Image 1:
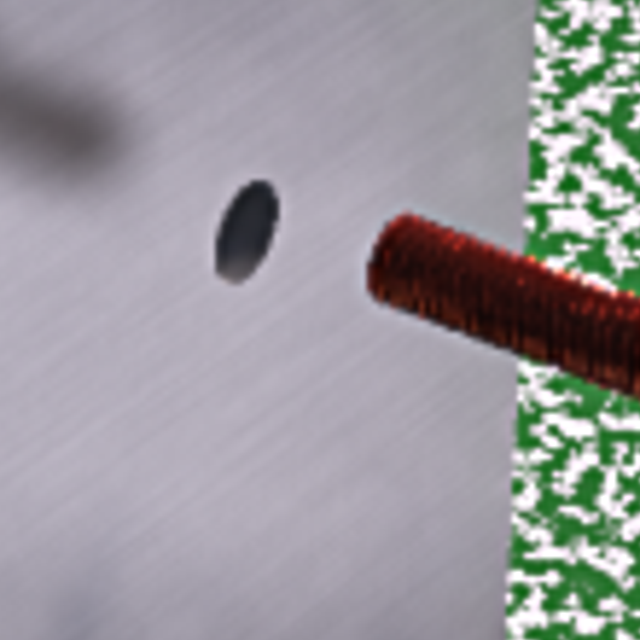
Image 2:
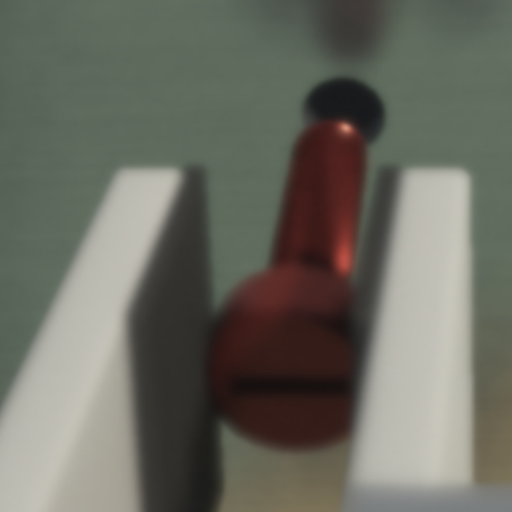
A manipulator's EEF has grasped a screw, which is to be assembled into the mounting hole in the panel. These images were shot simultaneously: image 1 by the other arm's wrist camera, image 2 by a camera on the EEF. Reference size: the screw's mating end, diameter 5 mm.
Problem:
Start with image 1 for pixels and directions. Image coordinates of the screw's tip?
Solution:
(391, 257)
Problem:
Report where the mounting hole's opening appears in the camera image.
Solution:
(246, 232)
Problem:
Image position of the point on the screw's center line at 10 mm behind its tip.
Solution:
(560, 320)
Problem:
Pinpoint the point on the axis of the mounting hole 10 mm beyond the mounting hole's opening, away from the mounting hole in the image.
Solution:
(411, 293)
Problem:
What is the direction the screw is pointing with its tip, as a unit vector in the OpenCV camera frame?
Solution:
[-0.87, -0.34, 0.35]
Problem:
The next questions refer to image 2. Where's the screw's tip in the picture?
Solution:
(330, 154)
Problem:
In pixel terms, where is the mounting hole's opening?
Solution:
(343, 115)
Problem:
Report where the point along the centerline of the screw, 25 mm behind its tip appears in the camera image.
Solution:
(293, 371)
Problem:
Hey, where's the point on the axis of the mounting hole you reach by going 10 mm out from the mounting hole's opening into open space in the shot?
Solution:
(331, 187)
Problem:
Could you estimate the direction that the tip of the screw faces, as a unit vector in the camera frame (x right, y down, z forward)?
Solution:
[0.05, -0.53, 0.85]
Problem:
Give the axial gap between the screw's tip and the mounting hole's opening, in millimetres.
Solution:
8.8 mm
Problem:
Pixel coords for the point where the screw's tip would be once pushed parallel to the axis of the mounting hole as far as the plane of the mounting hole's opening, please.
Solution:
(341, 92)
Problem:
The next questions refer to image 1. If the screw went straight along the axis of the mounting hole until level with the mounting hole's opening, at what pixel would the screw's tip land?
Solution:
(246, 203)
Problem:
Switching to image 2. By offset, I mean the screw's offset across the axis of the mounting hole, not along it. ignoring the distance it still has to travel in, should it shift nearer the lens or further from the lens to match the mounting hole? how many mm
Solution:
further from the lens, 1.7 mm
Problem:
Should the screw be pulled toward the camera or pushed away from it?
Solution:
pushed
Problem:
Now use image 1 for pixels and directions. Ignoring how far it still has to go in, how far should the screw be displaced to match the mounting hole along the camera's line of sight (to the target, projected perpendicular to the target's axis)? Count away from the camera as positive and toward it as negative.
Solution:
+1.0 mm
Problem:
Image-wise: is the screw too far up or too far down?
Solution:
Too far up
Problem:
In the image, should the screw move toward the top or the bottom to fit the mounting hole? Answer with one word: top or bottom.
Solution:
bottom
